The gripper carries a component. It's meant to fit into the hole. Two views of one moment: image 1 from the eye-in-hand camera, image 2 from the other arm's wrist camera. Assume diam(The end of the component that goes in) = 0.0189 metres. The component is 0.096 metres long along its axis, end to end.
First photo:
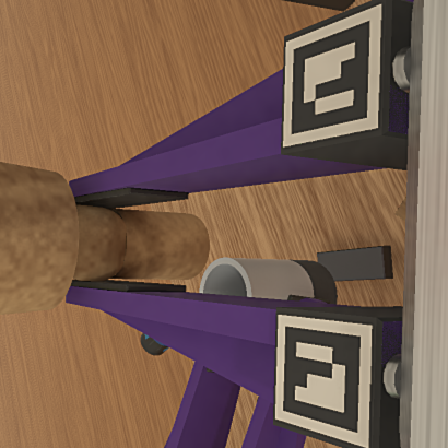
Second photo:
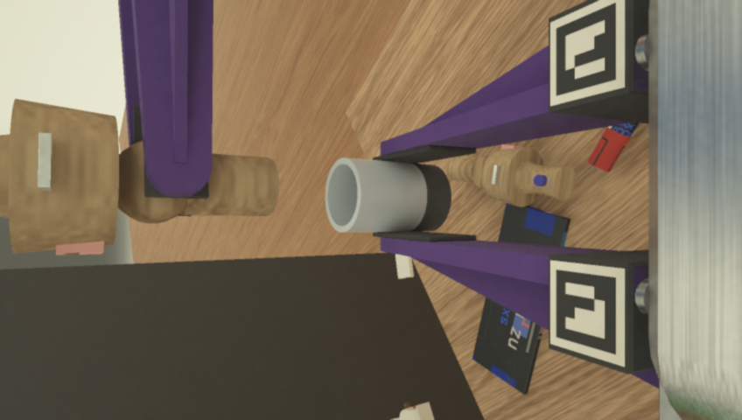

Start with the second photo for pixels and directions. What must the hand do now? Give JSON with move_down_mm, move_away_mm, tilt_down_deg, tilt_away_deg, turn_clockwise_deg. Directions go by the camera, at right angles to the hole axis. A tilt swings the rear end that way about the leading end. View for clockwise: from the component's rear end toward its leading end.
{"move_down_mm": 1.7, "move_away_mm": -15.5, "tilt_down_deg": 0, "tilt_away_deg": 0, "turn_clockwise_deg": 0}
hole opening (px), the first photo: x=224, y=295
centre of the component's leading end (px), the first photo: x=189, y=246
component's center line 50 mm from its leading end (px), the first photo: x=28, y=240
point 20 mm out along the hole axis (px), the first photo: x=170, y=295
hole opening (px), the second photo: x=341, y=195
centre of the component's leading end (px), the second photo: x=268, y=187
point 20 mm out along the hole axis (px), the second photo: x=282, y=193
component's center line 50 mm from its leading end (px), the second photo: x=92, y=179
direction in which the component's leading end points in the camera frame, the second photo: [0.85, 0.01, 0.52]
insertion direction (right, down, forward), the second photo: [0.85, 0.01, 0.52]
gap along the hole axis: 18.5 mm
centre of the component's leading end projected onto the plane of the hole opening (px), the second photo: x=320, y=189
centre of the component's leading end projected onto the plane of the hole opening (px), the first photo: x=239, y=248
